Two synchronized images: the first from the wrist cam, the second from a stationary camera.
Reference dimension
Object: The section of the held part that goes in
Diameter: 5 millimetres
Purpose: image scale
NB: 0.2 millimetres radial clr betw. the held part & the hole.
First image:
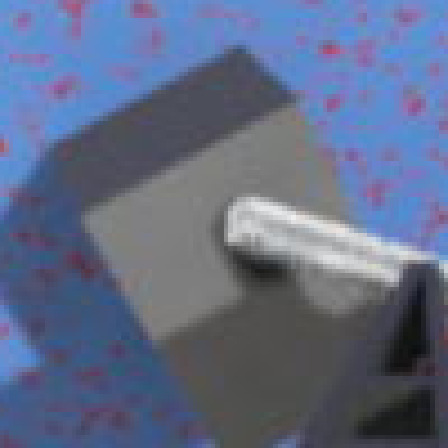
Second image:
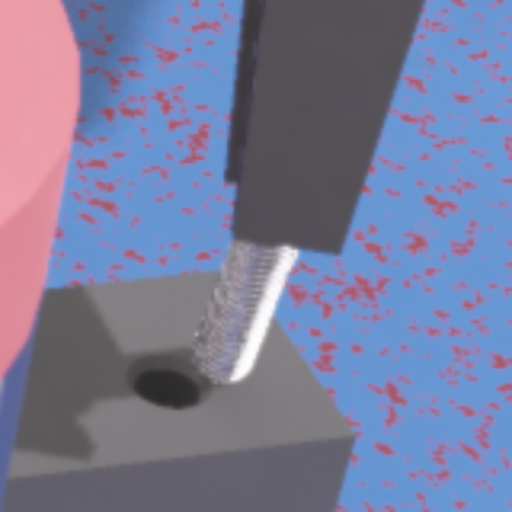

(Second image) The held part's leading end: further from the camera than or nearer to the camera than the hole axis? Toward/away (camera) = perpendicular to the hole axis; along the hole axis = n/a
Further
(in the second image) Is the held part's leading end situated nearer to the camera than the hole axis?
No
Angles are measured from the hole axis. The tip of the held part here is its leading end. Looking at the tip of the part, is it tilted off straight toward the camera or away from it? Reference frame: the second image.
Away
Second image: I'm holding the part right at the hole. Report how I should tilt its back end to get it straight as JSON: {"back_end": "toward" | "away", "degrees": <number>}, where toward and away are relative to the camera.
{"back_end": "away", "degrees": 28}
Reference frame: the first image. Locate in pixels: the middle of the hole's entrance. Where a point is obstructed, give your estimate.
[269, 255]
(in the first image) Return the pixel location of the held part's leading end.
[244, 223]
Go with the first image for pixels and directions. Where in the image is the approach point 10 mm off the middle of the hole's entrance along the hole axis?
[295, 290]
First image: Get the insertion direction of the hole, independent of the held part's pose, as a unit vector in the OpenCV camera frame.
[-0.30, -0.33, 0.90]
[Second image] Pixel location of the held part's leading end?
[220, 358]
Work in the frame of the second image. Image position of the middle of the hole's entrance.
[169, 381]
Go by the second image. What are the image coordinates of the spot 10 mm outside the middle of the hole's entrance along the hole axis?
[191, 284]
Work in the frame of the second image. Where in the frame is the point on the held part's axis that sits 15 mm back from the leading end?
[251, 279]
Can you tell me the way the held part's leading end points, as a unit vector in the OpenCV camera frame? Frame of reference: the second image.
[0.06, 0.39, 0.92]
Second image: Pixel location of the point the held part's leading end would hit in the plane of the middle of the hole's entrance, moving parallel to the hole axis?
[217, 369]
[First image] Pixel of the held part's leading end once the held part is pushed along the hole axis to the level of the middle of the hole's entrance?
[241, 219]
